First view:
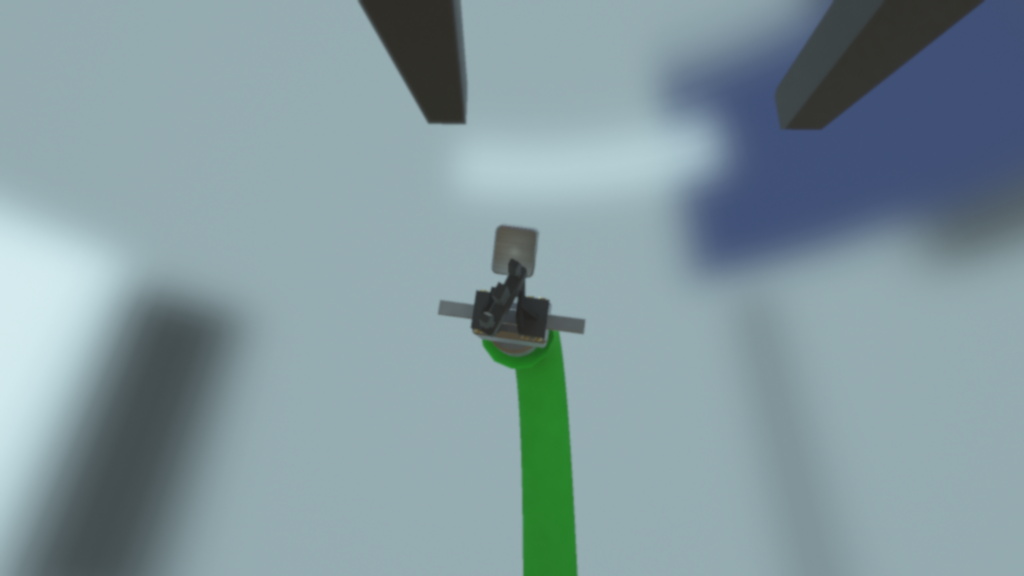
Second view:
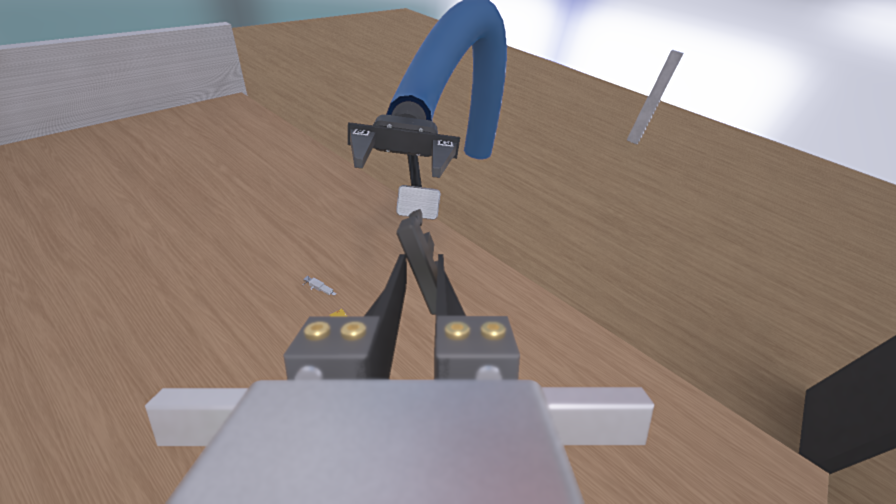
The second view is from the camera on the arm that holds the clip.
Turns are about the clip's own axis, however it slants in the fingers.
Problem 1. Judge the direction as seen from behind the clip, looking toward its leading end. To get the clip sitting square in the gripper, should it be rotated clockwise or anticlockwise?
clockwise
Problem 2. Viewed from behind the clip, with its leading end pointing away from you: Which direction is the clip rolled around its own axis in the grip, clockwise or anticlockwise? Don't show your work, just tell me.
anticlockwise
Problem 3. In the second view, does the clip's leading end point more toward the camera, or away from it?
away
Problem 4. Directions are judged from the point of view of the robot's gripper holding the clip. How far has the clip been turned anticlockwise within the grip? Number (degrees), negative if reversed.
20
